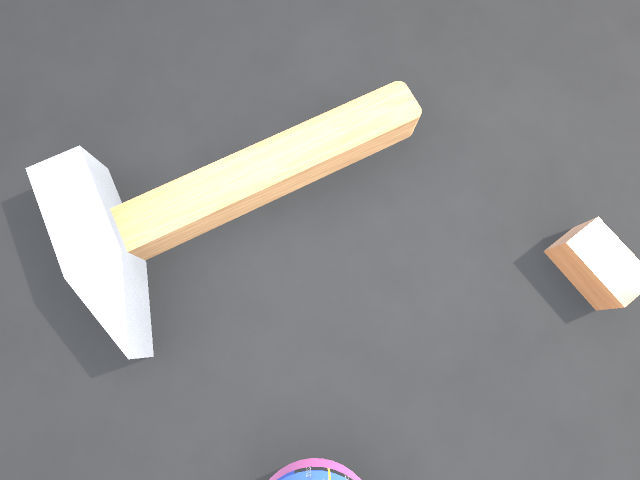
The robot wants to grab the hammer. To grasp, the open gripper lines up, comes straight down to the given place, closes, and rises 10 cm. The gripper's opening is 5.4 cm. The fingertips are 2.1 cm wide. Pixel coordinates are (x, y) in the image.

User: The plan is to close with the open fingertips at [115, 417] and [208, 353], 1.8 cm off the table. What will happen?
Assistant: The fingers miss it, and close on air.
